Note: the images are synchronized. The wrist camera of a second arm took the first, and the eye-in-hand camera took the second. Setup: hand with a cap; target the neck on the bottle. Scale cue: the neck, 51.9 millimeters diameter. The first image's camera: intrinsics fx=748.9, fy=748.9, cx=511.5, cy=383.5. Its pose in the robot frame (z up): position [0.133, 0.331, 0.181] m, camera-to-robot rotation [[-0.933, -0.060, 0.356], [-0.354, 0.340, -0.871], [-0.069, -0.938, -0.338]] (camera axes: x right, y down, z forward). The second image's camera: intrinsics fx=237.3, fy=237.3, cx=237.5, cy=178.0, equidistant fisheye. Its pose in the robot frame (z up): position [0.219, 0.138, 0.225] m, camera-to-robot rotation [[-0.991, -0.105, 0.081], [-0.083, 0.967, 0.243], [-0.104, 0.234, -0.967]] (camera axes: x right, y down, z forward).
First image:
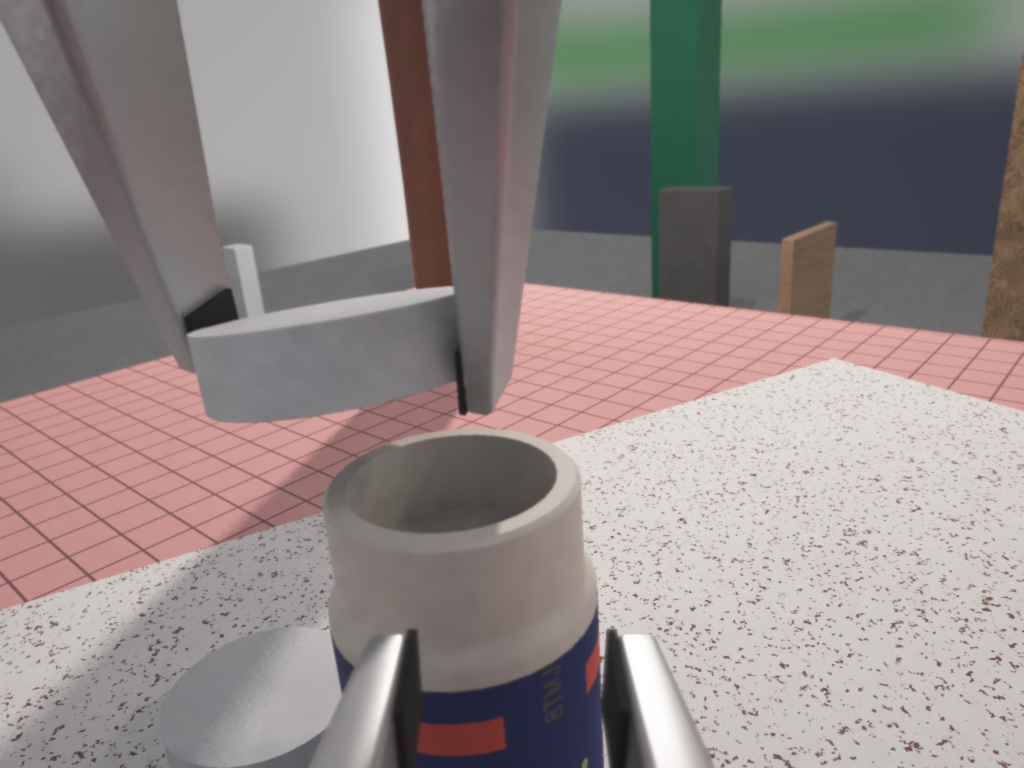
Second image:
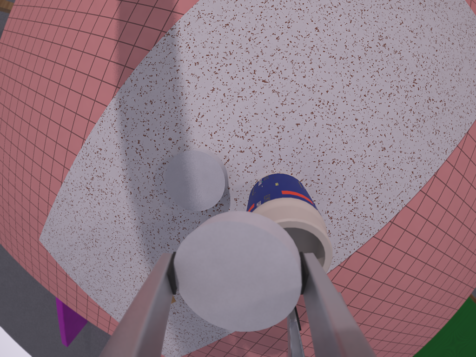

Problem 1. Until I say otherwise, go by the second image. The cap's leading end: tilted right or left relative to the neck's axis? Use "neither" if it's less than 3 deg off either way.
right

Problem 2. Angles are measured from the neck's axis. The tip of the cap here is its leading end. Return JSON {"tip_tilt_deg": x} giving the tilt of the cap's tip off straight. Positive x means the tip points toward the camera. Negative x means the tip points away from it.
{"tip_tilt_deg": -6.9}

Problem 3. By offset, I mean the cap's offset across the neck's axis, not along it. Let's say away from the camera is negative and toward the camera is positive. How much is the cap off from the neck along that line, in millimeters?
+8.3 mm

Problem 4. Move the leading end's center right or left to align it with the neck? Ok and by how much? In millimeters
right, 24.1 mm

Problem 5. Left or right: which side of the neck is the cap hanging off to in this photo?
left
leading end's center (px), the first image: [347, 384]
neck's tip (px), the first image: [451, 477]
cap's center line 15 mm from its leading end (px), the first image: [333, 314]
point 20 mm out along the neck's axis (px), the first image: [441, 384]
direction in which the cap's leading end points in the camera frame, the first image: [0.15, 0.97, 0.20]
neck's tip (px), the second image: [288, 261]
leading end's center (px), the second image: [241, 266]
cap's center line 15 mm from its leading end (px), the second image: [234, 282]
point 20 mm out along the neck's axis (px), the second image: [291, 283]
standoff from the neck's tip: 16.7 mm
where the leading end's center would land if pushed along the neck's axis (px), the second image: [244, 249]
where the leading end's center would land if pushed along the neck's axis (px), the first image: [358, 455]
